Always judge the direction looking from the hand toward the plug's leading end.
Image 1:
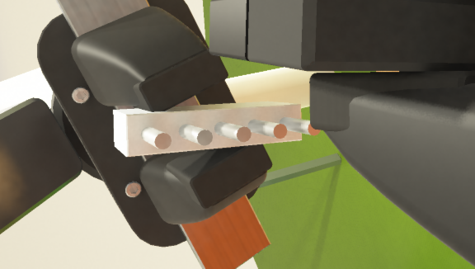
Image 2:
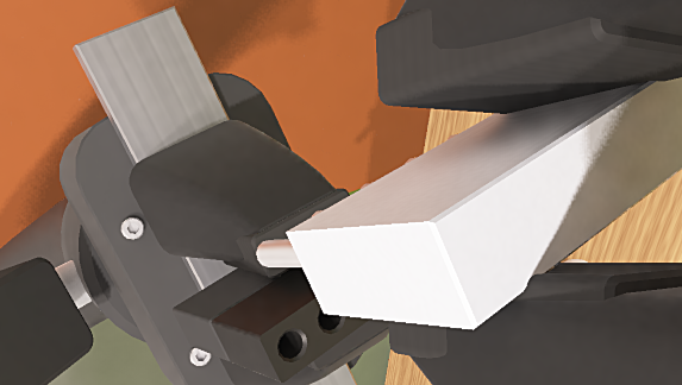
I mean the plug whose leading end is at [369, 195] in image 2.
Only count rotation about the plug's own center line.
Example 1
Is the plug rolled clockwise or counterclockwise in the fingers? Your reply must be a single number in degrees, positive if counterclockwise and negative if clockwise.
25
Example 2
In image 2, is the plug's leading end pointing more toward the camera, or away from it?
away
